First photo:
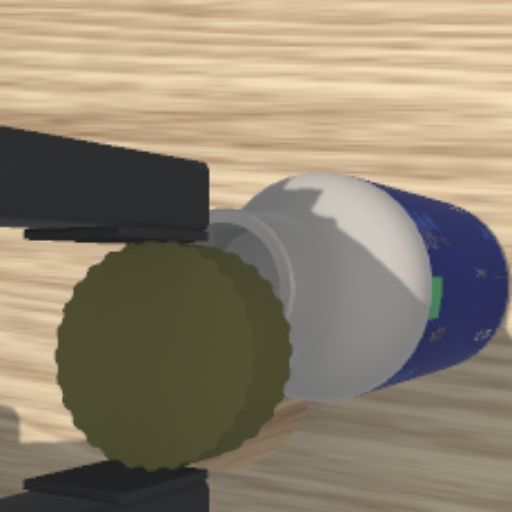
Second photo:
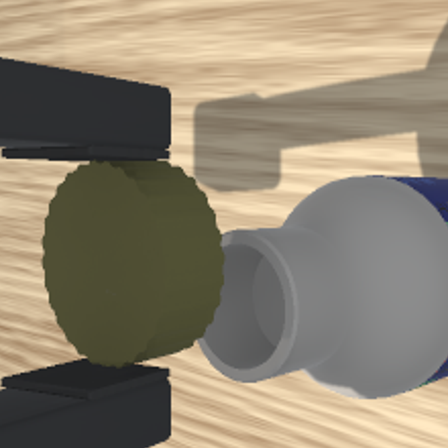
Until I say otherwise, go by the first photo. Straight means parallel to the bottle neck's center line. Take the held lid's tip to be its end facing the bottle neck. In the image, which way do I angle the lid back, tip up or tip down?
Tip up
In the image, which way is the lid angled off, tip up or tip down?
Tip down
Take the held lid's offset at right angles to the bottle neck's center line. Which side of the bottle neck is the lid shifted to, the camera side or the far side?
The camera side, 4.4 mm.
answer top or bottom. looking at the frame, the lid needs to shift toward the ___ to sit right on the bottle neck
top
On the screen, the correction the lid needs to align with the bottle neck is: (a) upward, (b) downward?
(a) upward
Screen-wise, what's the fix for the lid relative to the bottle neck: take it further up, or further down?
Take it further up on the screen.
